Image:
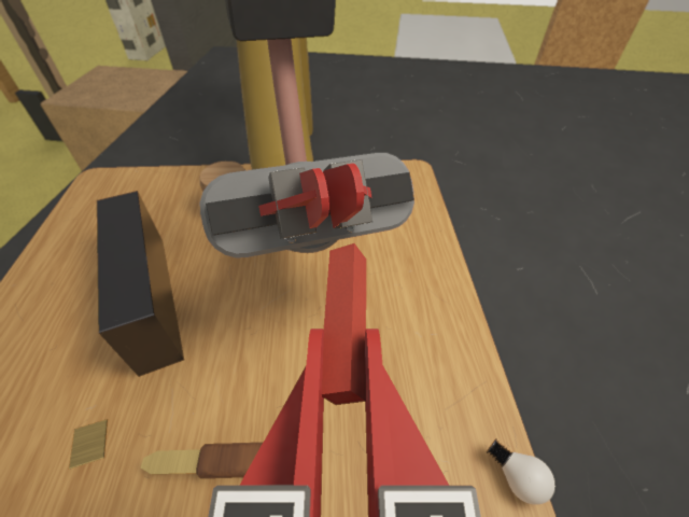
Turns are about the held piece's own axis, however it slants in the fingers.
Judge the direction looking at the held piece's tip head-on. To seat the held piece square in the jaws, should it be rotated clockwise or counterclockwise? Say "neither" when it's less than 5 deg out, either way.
counterclockwise

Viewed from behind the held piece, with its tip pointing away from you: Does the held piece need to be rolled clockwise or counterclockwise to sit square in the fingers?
clockwise

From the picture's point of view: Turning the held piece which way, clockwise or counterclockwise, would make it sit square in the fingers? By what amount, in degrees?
clockwise, 27 deg

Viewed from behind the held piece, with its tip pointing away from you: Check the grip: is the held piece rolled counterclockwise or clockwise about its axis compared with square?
counterclockwise
